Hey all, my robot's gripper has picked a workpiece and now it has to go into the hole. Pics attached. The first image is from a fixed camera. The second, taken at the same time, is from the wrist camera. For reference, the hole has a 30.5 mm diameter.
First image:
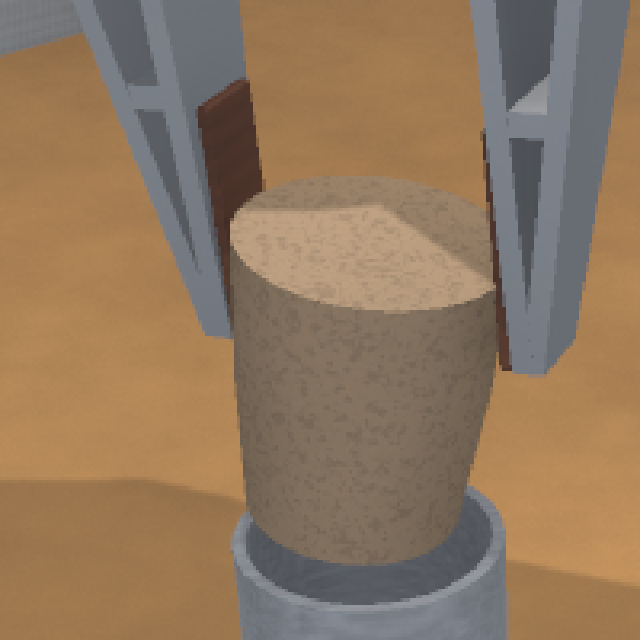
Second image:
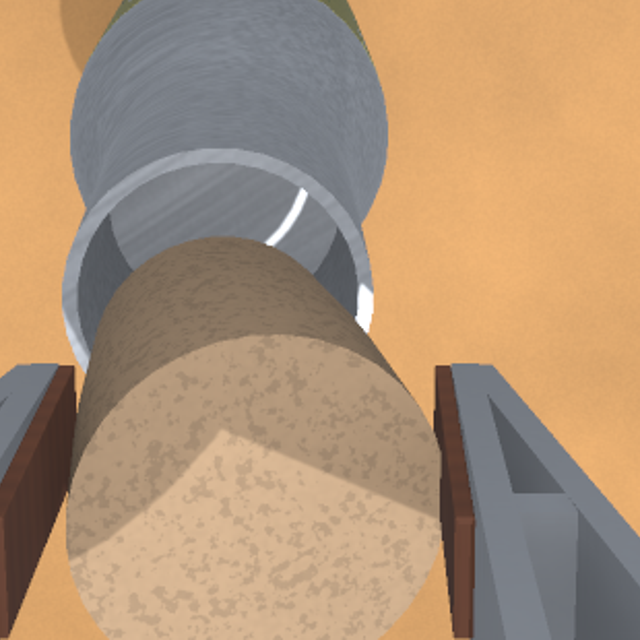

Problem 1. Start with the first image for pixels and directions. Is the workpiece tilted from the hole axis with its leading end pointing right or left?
Left
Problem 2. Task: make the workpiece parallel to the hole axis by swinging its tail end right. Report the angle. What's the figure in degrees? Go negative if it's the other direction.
-6.8
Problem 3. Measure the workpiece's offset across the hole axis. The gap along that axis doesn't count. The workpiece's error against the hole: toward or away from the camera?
Toward
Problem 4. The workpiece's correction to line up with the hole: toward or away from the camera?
Away
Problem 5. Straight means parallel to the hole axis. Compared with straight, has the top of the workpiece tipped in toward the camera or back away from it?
It has tipped 3.1 degrees in toward the camera.
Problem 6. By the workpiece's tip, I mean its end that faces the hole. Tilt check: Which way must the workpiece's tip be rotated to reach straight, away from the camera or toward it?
The tip must be rotated 3.1° toward the camera.
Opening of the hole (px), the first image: [369, 534]
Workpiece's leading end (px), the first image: [353, 502]
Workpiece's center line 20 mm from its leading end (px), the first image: [364, 356]
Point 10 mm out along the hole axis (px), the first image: [364, 464]
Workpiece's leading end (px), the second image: [217, 353]
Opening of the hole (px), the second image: [218, 298]
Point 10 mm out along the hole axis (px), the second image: [216, 333]
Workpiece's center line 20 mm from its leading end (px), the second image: [240, 438]
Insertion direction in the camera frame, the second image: [-0.07, -0.19, 0.98]
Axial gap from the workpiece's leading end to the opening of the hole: 6.7 mm
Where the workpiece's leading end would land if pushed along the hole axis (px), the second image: [219, 329]
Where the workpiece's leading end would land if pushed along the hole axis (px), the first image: [356, 549]
